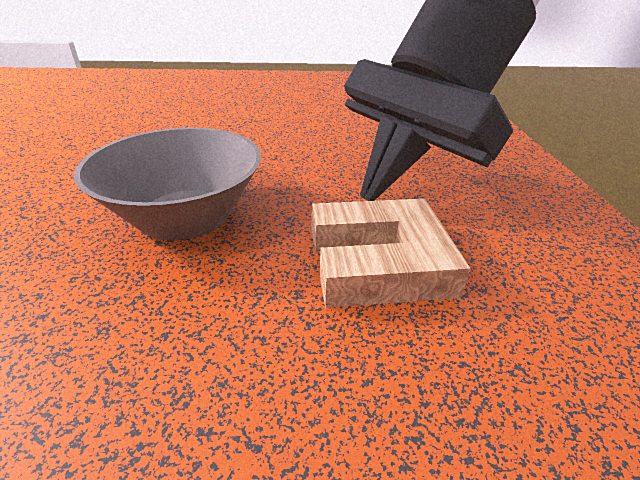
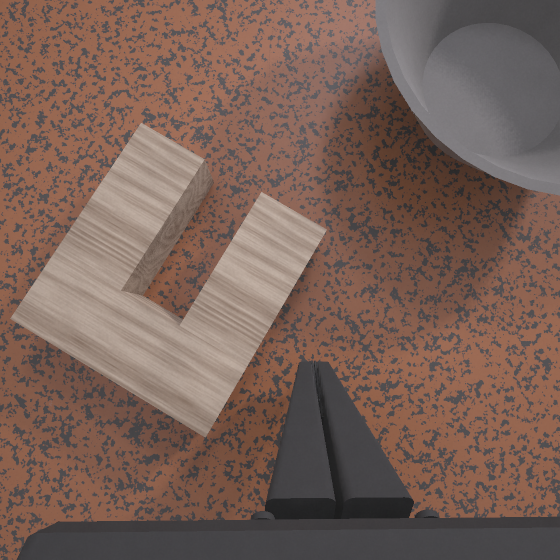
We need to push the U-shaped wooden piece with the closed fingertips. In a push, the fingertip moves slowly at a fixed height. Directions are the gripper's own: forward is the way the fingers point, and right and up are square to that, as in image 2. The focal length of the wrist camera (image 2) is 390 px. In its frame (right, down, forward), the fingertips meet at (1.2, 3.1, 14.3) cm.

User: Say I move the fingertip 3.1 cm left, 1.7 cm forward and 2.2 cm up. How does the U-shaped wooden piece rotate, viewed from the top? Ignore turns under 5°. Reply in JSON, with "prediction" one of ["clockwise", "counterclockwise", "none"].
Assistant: {"prediction": "counterclockwise"}

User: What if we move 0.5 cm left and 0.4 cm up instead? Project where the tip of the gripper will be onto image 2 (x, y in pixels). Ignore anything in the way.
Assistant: (300, 356)
